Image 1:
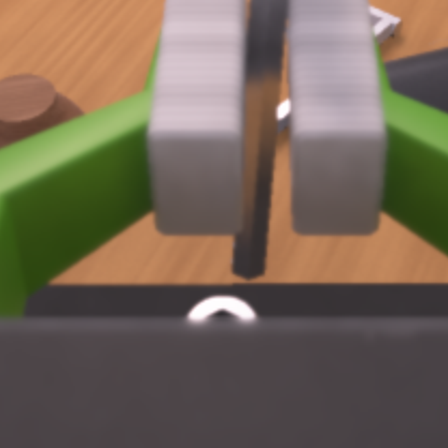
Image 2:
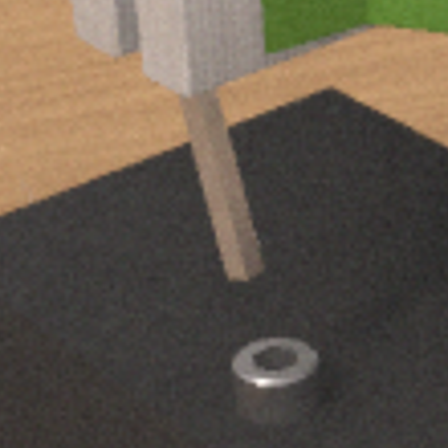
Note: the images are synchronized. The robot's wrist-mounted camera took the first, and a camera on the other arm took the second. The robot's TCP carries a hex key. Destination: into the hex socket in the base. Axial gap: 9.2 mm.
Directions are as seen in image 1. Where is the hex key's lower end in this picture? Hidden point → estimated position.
(248, 269)
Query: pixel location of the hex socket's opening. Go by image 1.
(221, 325)
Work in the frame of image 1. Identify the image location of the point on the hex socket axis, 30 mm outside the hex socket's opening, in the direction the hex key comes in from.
(214, 140)
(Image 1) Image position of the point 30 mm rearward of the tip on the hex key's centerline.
(265, 42)
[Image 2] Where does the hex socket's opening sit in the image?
(275, 358)
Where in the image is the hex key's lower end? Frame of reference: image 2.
(245, 271)
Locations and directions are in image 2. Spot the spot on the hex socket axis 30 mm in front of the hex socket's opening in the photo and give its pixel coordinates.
(256, 95)
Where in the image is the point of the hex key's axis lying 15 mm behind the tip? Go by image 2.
(211, 145)
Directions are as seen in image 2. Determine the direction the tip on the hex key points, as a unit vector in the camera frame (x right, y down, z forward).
[0.22, 0.82, 0.53]
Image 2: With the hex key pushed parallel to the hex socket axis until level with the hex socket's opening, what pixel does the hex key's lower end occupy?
(251, 348)
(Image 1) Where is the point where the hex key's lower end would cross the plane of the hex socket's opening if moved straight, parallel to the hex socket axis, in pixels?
(249, 320)
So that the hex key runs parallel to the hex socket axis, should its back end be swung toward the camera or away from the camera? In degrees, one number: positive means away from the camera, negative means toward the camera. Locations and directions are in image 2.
1
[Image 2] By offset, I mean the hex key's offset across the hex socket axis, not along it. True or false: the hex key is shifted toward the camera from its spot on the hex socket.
False
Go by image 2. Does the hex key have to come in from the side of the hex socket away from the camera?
Yes
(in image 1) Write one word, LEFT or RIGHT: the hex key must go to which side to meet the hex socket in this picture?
LEFT
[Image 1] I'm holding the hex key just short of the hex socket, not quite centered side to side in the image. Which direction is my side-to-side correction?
Leftward.
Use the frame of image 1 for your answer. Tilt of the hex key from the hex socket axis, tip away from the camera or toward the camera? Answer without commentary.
toward
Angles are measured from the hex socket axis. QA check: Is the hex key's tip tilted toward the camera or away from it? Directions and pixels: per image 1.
The tip is tilted 8° toward the camera.
